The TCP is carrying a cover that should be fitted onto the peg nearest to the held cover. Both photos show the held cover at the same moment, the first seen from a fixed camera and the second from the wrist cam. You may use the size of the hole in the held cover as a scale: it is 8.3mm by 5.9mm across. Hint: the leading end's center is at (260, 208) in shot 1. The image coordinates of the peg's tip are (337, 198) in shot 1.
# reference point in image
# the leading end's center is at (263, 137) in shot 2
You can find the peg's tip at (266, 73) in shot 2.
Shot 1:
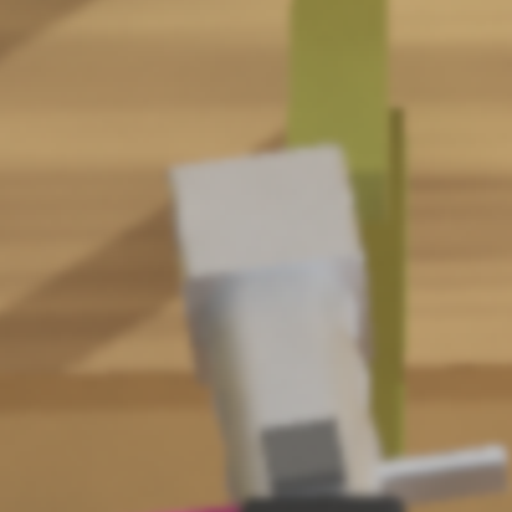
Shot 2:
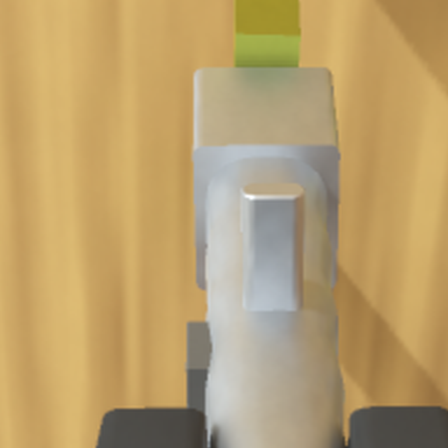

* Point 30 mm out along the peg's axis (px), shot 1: (333, 459)
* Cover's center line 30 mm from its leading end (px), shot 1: (303, 468)
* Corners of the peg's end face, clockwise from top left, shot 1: (286, 173), (385, 171), (387, 223), (289, 225)
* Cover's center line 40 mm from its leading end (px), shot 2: (275, 424)
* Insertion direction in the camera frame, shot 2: [-0.03, -0.70, 0.72]
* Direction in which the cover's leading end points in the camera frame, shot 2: [-0.05, -0.60, 0.80]
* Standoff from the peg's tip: 1.1 mm
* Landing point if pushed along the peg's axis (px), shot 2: (263, 129)
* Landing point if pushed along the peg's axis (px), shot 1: (260, 199)
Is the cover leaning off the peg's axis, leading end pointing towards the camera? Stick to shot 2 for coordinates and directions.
No
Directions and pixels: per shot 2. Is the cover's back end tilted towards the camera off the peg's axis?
Yes
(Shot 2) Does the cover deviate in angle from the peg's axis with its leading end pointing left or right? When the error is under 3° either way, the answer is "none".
none
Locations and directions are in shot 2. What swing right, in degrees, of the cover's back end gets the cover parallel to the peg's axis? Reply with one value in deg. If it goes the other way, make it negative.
-1
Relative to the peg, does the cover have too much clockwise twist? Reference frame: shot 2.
No.
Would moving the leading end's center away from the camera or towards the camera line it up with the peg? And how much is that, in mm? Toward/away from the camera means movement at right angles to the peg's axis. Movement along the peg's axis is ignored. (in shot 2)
Towards, 6.1 mm
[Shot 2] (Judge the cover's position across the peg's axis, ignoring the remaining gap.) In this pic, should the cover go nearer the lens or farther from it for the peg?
Nearer
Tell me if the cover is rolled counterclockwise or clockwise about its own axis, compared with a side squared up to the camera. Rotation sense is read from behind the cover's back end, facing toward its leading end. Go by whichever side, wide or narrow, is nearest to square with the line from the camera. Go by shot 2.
Clockwise
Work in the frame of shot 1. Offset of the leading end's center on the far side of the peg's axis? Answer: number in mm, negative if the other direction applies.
0.3
